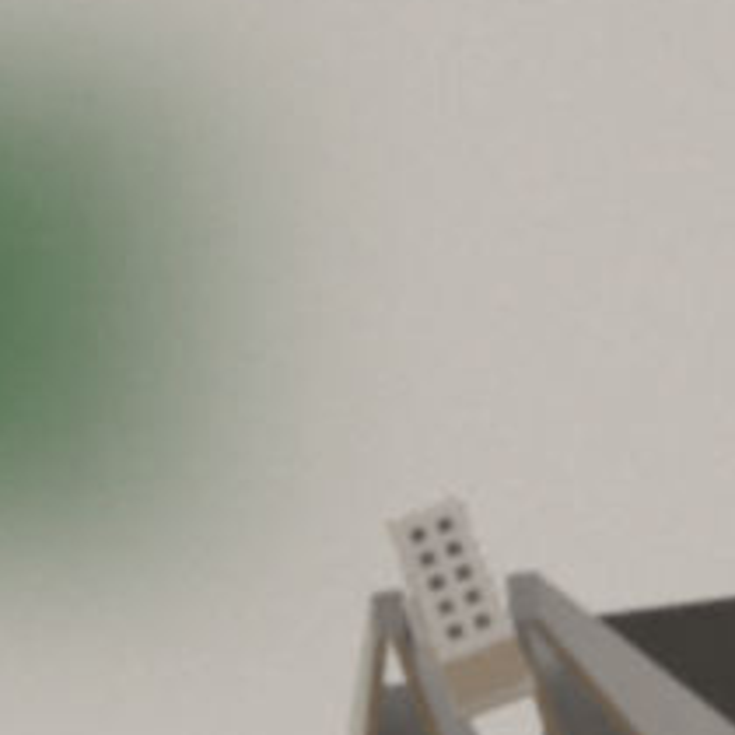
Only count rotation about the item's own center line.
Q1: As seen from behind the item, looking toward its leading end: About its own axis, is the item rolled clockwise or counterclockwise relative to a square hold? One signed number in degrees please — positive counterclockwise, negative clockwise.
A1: -15
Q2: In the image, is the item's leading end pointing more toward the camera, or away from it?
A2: Toward
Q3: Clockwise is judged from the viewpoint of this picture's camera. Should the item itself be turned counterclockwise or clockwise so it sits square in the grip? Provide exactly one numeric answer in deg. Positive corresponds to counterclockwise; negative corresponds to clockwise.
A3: -15
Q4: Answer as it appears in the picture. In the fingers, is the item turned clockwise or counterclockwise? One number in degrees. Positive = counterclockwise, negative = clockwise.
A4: 15
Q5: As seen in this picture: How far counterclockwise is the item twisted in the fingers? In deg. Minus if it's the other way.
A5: 15
